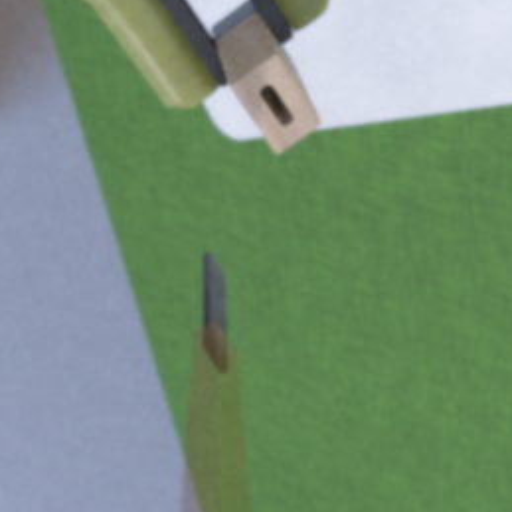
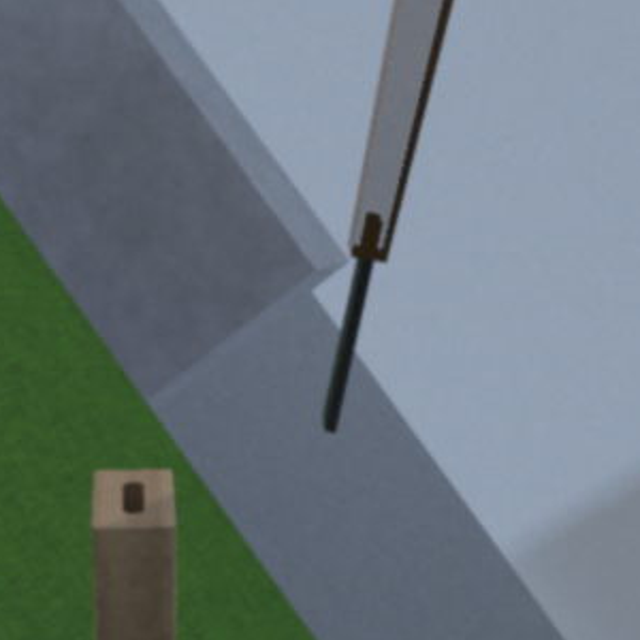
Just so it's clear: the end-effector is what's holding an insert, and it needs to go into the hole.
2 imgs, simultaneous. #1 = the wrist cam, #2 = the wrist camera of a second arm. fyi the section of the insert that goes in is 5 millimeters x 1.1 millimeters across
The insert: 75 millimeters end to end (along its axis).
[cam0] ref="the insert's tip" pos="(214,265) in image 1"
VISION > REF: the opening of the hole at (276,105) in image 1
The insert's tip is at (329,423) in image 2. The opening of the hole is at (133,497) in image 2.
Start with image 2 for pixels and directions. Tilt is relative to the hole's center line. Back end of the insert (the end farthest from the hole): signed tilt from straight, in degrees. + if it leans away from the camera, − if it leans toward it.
4°

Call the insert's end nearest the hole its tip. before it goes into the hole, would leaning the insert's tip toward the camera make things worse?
yes

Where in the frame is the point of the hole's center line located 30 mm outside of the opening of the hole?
(128,125)

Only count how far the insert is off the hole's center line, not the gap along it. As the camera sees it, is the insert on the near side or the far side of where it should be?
the far side

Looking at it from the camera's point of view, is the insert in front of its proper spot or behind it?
behind

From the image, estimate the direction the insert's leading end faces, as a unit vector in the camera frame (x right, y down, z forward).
[-0.14, 0.91, 0.39]

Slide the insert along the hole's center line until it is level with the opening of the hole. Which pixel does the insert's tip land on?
(328,432)

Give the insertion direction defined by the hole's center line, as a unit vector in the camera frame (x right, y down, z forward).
[0.03, 0.89, 0.45]

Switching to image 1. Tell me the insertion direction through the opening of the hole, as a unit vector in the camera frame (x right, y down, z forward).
[-0.07, -0.60, 0.80]

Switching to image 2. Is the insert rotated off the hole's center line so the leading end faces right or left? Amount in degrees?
left, 9°

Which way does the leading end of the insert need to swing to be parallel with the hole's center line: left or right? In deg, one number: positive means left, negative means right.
-9

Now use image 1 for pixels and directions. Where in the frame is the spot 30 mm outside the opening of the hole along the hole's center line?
(320,213)

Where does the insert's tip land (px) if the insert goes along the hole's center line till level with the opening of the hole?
(213,262)

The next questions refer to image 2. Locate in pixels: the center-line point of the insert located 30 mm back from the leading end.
(405,78)

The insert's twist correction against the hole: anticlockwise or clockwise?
The twist correction is anticlockwise.

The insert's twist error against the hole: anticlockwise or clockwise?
The twist error is clockwise.

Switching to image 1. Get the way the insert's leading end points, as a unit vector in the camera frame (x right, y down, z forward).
[0.03, -0.71, 0.70]

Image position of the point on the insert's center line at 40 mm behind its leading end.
(217,487)
